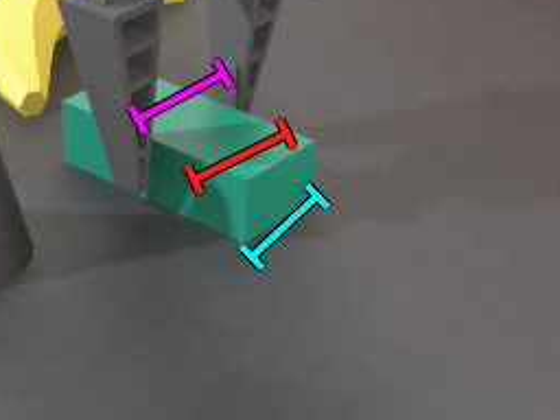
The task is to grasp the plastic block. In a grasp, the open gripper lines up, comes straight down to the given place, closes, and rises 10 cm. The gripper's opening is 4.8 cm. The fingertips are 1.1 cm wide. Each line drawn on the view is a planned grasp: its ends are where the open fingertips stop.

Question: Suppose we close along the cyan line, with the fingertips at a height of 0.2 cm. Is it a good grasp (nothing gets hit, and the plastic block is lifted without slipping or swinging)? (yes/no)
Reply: no
